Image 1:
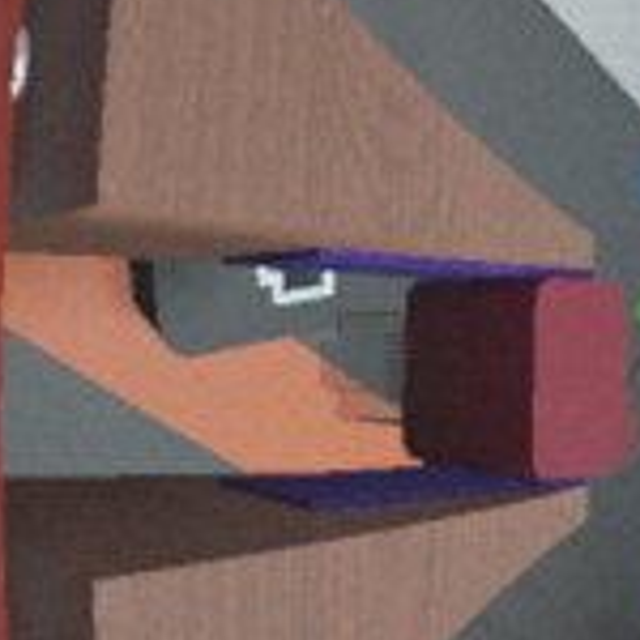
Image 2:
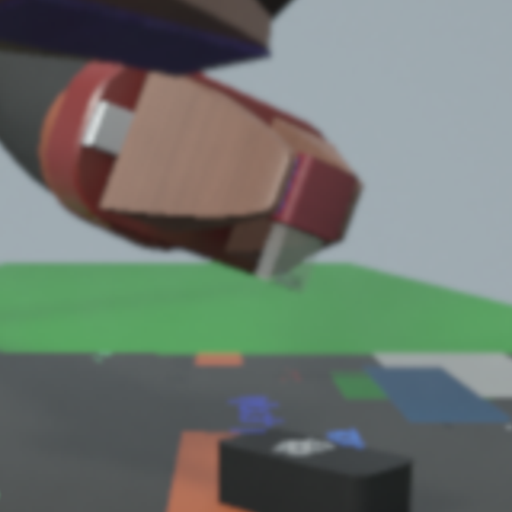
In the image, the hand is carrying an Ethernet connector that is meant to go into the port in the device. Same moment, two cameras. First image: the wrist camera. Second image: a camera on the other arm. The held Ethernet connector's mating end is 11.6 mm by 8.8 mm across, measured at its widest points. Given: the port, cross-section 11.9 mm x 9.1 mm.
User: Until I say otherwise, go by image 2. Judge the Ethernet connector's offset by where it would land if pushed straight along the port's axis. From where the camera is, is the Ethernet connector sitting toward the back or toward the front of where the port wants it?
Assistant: back
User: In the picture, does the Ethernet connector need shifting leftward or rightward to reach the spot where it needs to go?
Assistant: It needs shifting rightward.
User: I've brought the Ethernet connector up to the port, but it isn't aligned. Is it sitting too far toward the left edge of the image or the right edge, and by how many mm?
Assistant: The left edge, 7 mm
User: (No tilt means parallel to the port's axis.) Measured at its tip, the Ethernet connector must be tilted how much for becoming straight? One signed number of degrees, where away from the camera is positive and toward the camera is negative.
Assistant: +3.0°
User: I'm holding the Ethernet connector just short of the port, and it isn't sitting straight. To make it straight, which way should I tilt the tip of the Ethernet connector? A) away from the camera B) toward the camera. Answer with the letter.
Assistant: A
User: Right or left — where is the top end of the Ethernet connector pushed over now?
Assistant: It is pushed over to the right.
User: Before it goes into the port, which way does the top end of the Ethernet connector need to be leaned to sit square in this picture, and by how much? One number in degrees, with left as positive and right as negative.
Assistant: 19.9°
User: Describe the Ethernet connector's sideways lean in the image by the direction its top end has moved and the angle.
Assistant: Right, 19.9°
